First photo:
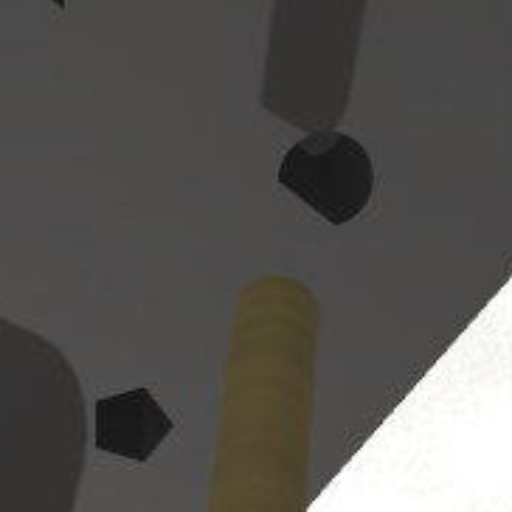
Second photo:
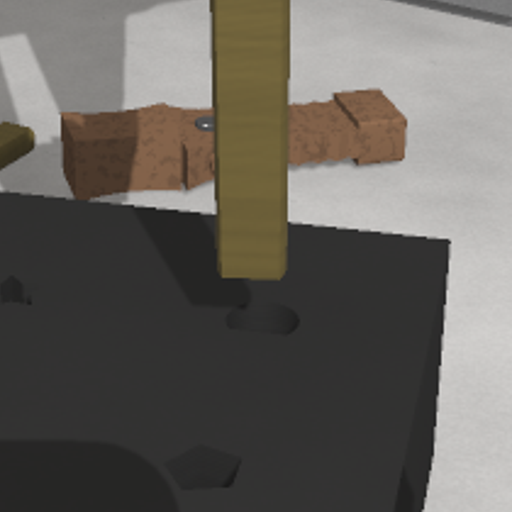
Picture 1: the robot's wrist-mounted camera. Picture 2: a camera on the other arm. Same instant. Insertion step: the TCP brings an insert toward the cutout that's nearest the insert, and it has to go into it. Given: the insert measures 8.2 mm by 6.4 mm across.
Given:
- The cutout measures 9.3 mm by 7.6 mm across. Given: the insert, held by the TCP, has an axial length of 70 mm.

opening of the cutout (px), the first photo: [325, 180]
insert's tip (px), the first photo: [276, 311]
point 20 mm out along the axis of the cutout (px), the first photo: [348, 249]
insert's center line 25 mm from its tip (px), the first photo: [258, 483]
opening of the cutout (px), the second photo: [262, 320]
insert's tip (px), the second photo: [251, 266]
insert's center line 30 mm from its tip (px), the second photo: [250, 60]
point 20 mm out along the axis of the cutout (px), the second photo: [265, 178]
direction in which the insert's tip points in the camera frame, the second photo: [-0.06, 0.73, 0.68]
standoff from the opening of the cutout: 13.2 mm
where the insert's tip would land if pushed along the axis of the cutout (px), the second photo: [250, 361]
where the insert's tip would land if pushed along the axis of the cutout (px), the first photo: [266, 262]

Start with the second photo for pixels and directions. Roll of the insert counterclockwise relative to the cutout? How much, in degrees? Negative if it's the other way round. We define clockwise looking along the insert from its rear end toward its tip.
8

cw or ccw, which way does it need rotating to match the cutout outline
cw

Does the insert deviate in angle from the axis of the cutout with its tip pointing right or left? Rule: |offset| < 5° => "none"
none

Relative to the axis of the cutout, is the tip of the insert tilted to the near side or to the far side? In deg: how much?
far side, 15°

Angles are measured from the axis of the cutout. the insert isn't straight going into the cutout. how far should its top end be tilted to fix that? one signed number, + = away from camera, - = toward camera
+15°

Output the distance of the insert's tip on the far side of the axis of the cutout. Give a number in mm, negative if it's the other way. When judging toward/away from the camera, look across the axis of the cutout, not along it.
-9.9

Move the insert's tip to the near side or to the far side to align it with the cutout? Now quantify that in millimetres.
far side, 9.9 mm

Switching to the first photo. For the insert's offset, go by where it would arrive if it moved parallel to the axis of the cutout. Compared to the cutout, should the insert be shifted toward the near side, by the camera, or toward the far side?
Toward the near side, 6.3 mm.

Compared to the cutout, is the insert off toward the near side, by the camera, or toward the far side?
Toward the far side, 6.3 mm.

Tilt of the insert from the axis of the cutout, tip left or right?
right
